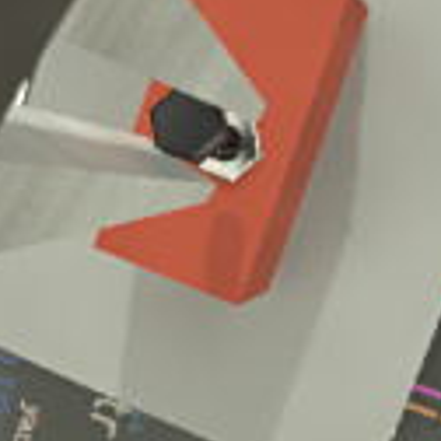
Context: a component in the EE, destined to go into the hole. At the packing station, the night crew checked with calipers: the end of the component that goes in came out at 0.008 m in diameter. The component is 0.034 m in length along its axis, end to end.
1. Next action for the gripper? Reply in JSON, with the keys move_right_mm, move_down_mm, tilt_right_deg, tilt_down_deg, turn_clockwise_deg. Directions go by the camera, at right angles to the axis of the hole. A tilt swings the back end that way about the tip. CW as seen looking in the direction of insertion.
{"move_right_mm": -2.1, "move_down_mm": -0.2, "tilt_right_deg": -3, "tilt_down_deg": 5, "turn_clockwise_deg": 0}

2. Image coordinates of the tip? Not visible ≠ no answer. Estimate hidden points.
(224, 143)

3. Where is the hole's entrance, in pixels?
(224, 143)

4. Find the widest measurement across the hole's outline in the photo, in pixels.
39

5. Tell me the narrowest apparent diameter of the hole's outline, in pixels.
37

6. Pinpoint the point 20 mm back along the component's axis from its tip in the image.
(203, 131)

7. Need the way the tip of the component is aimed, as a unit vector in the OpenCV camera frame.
[0.22, 0.06, 0.97]

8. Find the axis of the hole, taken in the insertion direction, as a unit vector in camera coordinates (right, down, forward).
[0.27, -0.02, 0.96]

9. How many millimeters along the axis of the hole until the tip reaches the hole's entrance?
Hard to tell from nearly end-on: about 0 to 14 mm. A side view would help.

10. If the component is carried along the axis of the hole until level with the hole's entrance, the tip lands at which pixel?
(234, 144)

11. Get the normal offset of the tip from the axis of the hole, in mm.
2
